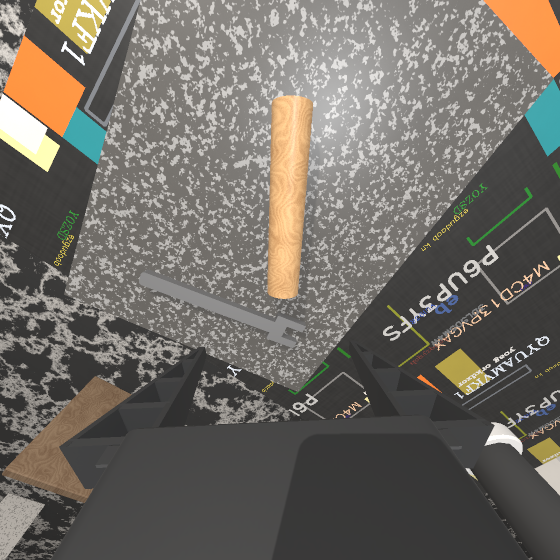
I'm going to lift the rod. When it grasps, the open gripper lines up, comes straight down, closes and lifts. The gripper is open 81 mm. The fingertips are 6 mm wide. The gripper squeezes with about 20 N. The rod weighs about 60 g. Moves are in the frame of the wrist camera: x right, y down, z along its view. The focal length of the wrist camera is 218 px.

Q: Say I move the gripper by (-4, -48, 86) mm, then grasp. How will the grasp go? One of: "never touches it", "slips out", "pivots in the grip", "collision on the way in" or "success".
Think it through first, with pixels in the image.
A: Open fingertips: (232, 271) and (316, 268)
Their height above the table: 7 mm
Way in: clear.
The fingers overlap it by 23 mm from their tips.
Width at the pads: 30 mm
Once gripped, the pads press on it about 5° from head-on.
Weight: about 60 g
Center of mass: (286, 212), 54 mm horizontally from the middle of where it's gripped
The pads can hold that.
Answer: success
